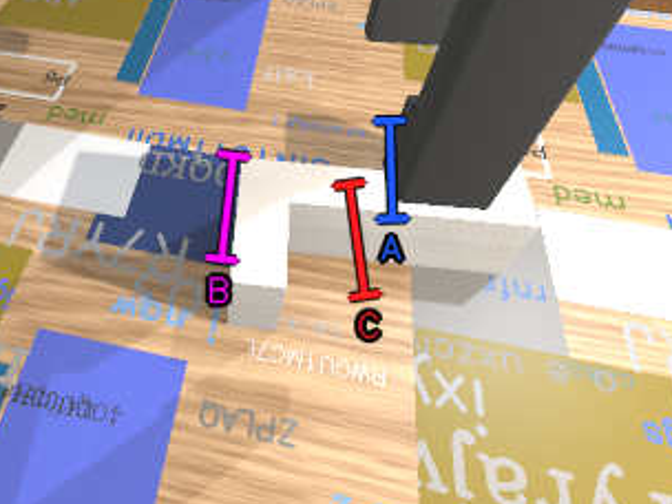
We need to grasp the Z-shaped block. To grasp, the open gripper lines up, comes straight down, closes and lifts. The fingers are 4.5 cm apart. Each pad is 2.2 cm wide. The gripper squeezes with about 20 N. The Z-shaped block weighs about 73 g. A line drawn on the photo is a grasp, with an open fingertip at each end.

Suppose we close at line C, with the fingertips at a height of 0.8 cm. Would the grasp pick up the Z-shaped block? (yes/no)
yes
